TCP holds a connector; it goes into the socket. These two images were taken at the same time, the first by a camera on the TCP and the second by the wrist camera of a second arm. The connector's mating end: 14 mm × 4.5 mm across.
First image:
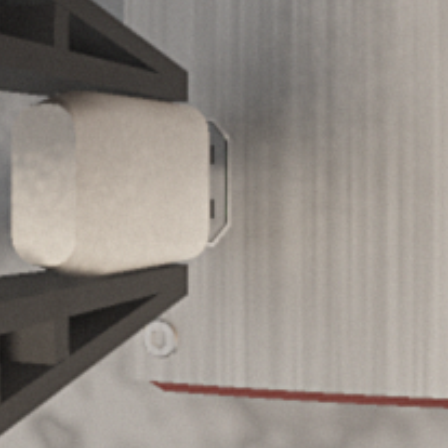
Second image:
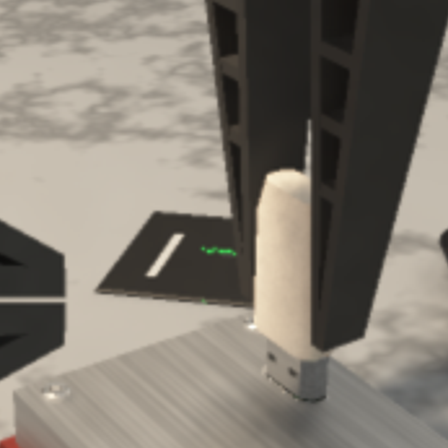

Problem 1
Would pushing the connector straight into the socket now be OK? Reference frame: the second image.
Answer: Yes. It's lined up and straight, so slide it straight in.
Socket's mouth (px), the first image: [208, 182]
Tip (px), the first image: [208, 181]
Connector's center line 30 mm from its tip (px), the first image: [86, 184]
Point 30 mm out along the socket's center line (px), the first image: [86, 182]
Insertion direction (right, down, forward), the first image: [0.28, 0.00, 0.96]
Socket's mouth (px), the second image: [292, 382]
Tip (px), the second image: [291, 382]
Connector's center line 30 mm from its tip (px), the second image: [299, 229]
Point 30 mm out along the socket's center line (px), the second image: [300, 231]
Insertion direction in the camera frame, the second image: [-0.03, 0.87, 0.49]
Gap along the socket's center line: 0.2 mm
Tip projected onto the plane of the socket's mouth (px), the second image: [291, 383]
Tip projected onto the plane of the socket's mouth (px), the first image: [208, 181]
